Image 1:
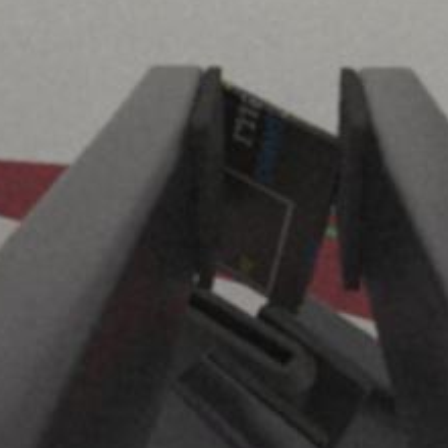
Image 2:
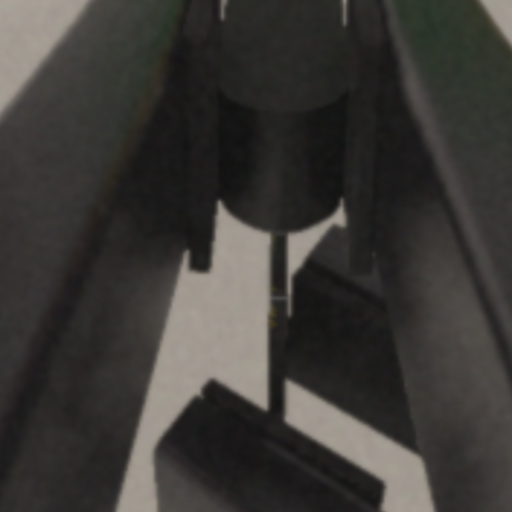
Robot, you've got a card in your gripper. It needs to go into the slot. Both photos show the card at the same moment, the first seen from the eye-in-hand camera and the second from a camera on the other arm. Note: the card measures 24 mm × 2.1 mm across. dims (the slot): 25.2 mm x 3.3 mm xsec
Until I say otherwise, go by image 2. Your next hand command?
It's lined up and straight, so push it straight in.
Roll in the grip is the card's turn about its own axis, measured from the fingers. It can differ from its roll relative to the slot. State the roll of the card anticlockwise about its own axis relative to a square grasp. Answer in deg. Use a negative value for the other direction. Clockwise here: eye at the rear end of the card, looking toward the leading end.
-33
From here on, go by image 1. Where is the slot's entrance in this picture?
(228, 320)
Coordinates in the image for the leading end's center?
(238, 277)
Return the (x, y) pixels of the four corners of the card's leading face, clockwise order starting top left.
(177, 246), (185, 240), (302, 311), (296, 317)
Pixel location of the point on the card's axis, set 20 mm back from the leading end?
(261, 177)
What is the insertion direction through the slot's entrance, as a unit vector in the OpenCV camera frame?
[-0.19, 0.81, 0.55]
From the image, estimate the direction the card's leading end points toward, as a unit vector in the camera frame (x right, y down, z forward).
[-0.19, 0.81, 0.55]
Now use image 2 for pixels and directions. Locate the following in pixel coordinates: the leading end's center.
(279, 219)
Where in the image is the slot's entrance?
(280, 150)
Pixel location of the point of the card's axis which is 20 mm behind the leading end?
(277, 348)
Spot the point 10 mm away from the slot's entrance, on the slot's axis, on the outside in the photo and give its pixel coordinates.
(279, 222)
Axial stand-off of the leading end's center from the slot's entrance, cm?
0.96 cm
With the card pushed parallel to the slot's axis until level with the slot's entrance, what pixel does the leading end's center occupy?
(280, 150)
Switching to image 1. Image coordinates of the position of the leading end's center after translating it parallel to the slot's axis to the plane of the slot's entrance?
(228, 320)
